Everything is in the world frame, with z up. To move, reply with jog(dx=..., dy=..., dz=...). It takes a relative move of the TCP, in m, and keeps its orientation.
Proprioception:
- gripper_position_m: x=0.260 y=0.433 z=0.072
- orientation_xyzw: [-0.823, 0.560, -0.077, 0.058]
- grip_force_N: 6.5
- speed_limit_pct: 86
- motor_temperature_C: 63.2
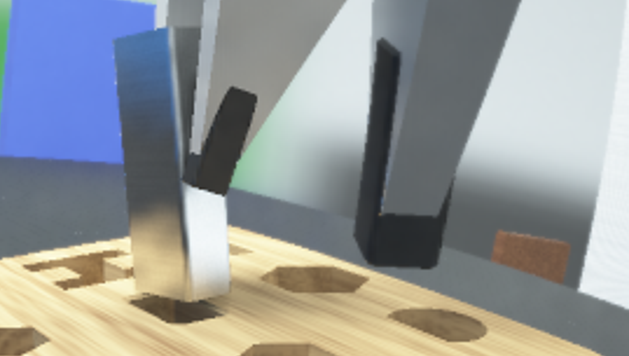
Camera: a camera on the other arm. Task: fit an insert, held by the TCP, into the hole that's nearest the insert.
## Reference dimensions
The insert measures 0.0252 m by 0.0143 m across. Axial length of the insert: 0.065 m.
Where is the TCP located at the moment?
x=0.260 y=0.433 z=0.072
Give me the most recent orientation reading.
[-0.823, 0.560, -0.077, 0.058]
